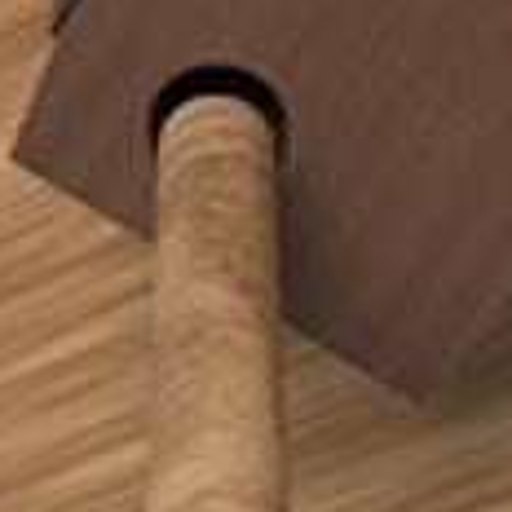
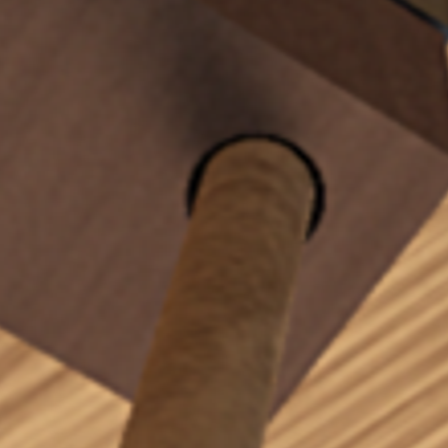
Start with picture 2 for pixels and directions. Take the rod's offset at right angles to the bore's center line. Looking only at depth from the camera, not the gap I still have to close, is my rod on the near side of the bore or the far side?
It's on the near side.
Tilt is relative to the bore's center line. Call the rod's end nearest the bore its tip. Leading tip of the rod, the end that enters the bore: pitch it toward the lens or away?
Toward the lens
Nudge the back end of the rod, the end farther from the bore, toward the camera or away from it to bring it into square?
Away from it
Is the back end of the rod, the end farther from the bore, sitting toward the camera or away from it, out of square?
Toward the camera
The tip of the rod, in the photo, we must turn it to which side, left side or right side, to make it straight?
left
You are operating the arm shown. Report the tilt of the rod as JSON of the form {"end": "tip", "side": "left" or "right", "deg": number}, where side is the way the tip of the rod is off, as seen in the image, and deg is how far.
{"end": "tip", "side": "right", "deg": 5}
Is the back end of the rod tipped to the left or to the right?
left
